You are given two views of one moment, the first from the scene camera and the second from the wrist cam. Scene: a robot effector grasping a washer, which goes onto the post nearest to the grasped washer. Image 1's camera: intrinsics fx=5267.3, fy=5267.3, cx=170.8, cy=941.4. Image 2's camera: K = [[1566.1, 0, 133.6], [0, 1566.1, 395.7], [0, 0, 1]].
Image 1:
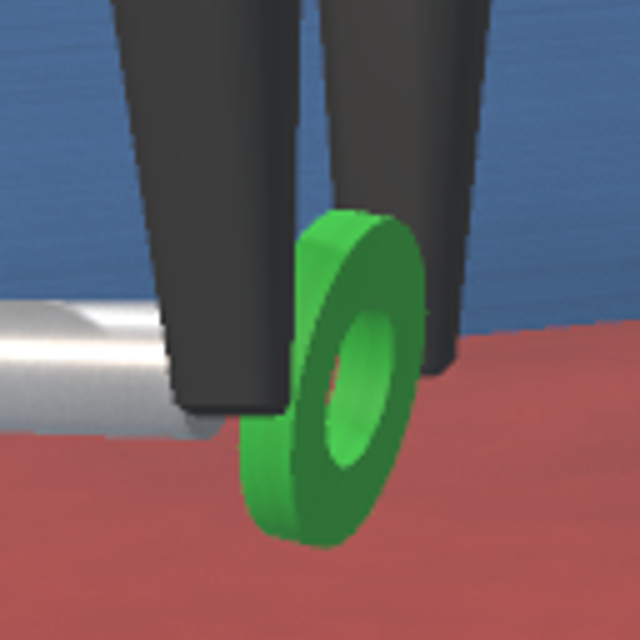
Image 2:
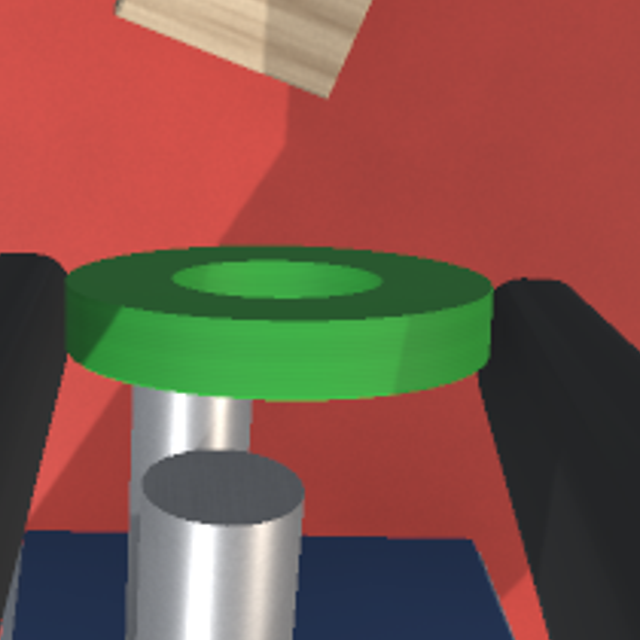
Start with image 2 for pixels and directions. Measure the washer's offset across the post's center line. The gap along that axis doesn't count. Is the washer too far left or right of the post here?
right
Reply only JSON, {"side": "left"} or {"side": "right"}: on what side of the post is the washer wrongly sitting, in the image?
{"side": "right"}
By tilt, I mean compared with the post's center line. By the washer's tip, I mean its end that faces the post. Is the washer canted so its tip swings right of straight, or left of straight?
Right
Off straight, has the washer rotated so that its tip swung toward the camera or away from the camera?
Toward the camera
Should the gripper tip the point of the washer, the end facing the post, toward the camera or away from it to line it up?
Away from it
